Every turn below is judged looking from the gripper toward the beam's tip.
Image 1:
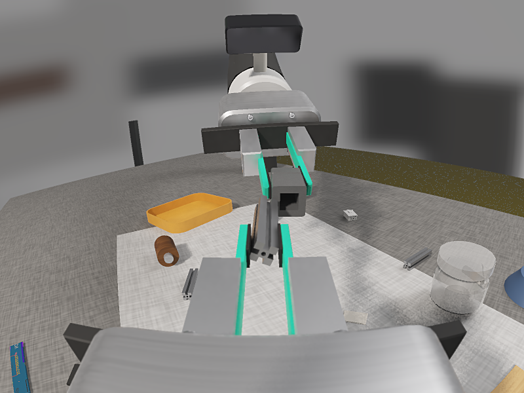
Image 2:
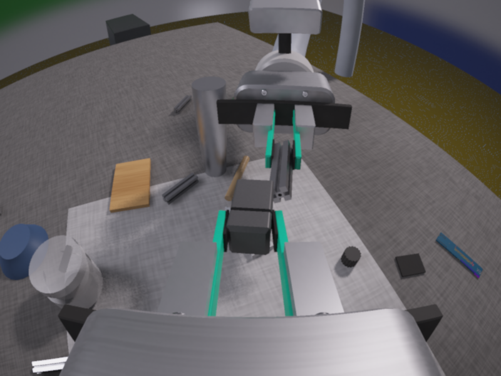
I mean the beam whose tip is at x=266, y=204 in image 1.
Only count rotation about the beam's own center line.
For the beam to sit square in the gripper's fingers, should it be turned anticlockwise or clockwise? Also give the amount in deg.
22.0° anticlockwise

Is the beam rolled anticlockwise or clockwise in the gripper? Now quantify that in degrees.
22.0° clockwise
